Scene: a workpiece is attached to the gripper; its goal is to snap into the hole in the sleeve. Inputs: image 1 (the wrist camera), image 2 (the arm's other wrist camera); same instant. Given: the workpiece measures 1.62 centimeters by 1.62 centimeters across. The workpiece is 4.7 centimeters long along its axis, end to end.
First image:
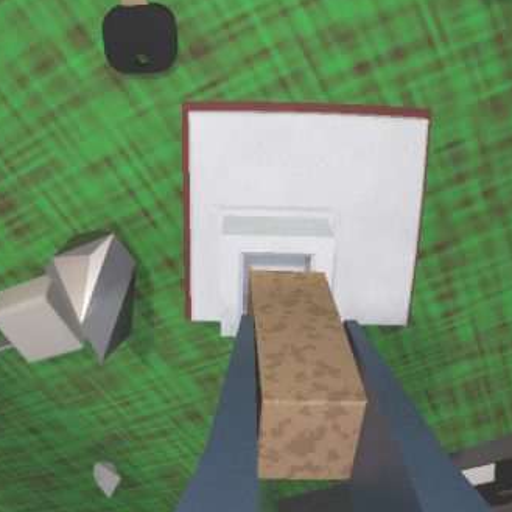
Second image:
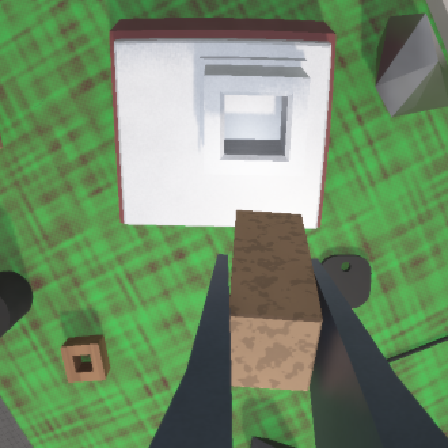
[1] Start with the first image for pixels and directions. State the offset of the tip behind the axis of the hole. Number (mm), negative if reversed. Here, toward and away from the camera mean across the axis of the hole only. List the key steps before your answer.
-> The first image: tip at (283, 303), hole at (276, 288)
The second image: tip at (266, 241), hole at (255, 127)
Let g be the gap along the axis, d the offset away from the first image's camera, and s the offset to the right in the first image
s ≈ 1.5 mm
In the first image it looks 3.5 mm out along the axis: 0.4 g + 0.92 d - 0.01 s = 3.5
In the second image it looks 28.3 mm out along the axis: 0.29 g - 0.95 d - 0.07 s = 28.3
Solving: g = 45.6 mm, d = -16.0 mm
So: -16.0

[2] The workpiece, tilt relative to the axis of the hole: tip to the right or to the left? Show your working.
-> Tip at (283, 303)
30 mm back along its center line: (298, 382)
If it were straight, that would be at (291, 375)
The difference has a component of 6.2 px to the right
At about 5.62 px/mm, that's 6.2 / 5.62 = 1.1 mm
Its rear end leans asin(1.1 / 30) = 2° that way, so its tip points to the left
So: Left

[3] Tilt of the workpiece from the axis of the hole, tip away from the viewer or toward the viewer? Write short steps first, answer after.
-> If it were straight, the workpiece would be seen about 25° from end-on
It's seen about 29° from end-on
Its rear end leans 29 - 25 = 4° away from the viewer, so its tip points toward the viewer
So: Toward
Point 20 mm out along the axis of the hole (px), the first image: (279, 318)
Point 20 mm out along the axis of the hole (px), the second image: (259, 147)
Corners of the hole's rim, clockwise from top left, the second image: (224, 96), (288, 97), (285, 157), (224, 155)
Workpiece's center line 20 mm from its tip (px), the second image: (267, 280)
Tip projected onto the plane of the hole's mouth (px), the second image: (256, 174)
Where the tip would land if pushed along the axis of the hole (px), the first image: (275, 236)

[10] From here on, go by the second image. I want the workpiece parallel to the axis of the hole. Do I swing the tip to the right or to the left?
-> Left

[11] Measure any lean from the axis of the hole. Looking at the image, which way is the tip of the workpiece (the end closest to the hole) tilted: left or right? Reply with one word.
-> right
